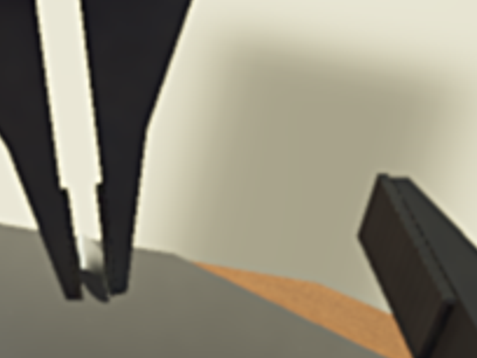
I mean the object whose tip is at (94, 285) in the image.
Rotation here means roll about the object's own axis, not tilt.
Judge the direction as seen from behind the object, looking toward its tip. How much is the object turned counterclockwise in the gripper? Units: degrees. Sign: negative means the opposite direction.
-31

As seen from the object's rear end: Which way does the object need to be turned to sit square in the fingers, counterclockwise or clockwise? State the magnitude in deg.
31° counterclockwise
